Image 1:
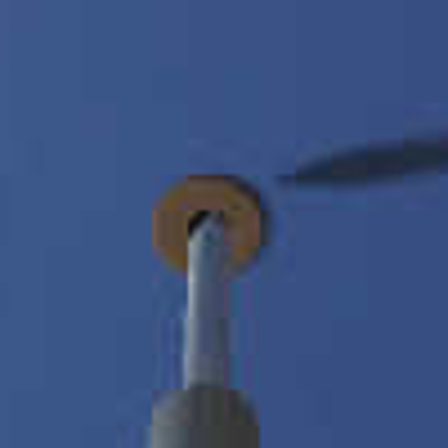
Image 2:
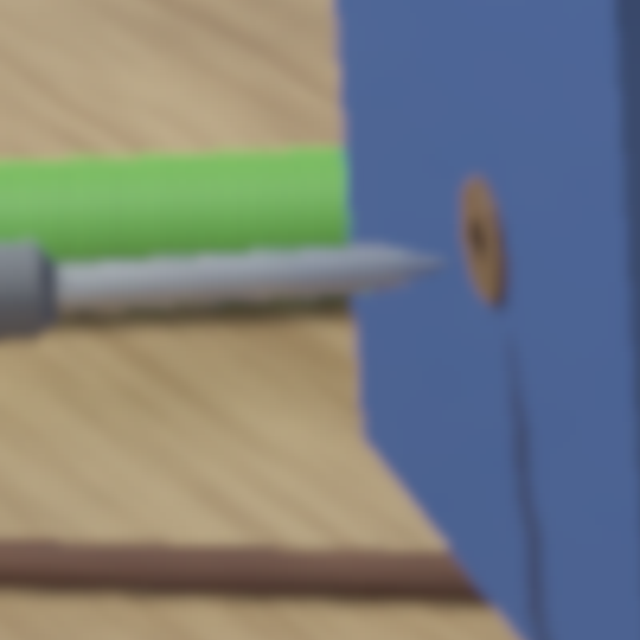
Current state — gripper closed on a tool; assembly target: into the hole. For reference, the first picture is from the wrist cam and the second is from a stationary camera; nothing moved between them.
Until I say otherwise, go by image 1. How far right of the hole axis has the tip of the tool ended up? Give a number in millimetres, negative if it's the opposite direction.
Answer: 0.7
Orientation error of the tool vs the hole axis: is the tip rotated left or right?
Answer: Right
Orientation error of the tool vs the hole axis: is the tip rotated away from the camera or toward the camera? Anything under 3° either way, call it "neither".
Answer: Toward
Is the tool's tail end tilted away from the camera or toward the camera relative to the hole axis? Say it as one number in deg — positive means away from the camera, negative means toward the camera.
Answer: 7
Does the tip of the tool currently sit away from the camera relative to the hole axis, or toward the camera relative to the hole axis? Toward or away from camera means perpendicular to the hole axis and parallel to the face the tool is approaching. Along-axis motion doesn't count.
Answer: Toward
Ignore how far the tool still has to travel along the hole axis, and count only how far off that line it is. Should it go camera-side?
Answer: No.
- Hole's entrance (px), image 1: (208, 230)
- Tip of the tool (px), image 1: (212, 213)
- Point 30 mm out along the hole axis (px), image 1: (221, 339)
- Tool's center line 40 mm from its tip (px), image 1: (205, 419)
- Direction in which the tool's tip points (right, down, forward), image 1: [0.05, -0.50, 0.87]
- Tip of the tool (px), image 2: (447, 264)
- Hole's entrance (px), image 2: (478, 242)
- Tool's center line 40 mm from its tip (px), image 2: (48, 290)
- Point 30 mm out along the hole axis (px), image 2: (191, 291)
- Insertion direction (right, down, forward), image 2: [0.93, -0.14, 0.35]
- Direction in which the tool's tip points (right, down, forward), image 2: [0.97, -0.04, 0.24]
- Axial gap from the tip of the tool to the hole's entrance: 4.5 mm
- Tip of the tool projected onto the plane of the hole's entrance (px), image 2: (490, 257)
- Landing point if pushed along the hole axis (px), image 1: (211, 199)
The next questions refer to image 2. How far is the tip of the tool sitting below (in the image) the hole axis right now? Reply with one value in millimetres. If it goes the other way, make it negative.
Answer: 1.7
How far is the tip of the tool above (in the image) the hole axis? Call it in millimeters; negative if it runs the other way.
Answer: -1.7
